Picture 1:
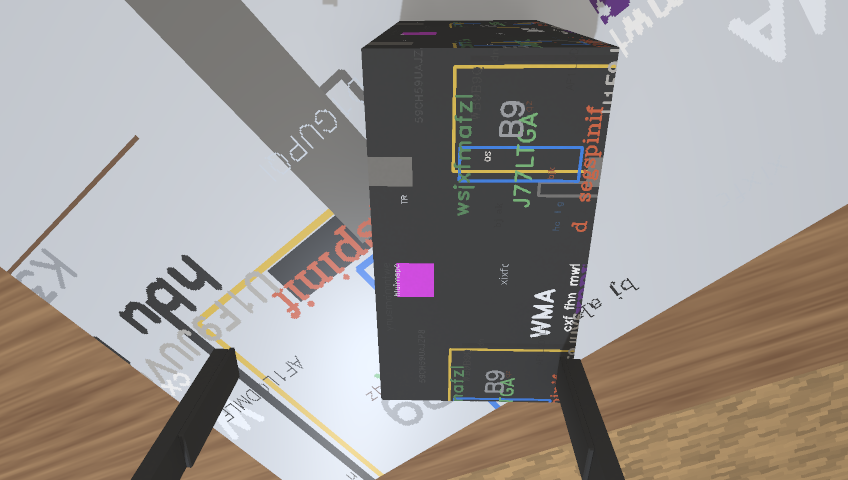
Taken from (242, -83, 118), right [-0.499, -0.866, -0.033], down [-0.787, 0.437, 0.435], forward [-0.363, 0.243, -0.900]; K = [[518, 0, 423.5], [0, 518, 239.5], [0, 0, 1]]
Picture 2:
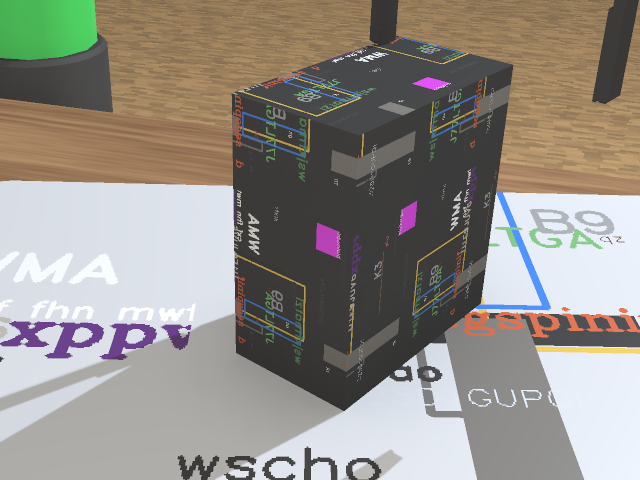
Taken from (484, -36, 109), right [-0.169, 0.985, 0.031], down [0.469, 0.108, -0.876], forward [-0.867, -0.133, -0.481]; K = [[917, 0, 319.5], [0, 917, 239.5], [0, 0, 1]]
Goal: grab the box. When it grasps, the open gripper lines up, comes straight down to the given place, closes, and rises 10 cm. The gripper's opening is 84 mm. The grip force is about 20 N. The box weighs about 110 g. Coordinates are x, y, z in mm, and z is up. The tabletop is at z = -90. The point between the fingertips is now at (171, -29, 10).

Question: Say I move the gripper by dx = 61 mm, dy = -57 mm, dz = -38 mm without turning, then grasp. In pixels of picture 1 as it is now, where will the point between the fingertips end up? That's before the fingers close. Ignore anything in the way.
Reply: (473, 21)

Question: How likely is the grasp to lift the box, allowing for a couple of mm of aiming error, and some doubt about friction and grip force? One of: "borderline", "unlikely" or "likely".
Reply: borderline
